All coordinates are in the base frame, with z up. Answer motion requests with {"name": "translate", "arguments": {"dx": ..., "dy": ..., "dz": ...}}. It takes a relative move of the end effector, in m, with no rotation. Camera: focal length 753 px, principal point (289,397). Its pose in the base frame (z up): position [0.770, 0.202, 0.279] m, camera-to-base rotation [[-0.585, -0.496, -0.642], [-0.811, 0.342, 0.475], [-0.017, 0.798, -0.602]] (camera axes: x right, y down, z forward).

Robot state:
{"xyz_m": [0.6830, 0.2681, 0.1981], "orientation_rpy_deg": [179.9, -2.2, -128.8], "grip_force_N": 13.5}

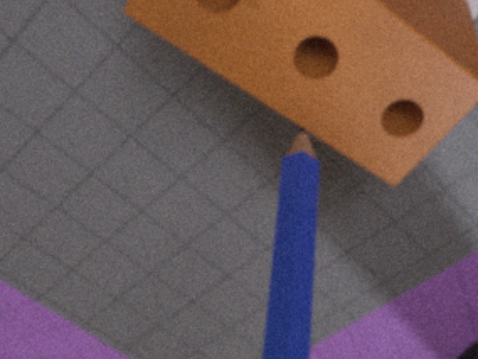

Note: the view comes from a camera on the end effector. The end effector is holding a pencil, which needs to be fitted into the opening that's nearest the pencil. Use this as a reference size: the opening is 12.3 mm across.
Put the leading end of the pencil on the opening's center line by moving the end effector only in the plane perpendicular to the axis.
{"name": "translate", "arguments": {"dx": 0.0013, "dy": -0.0050, "dz": 0.0000}}
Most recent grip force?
13.5 N
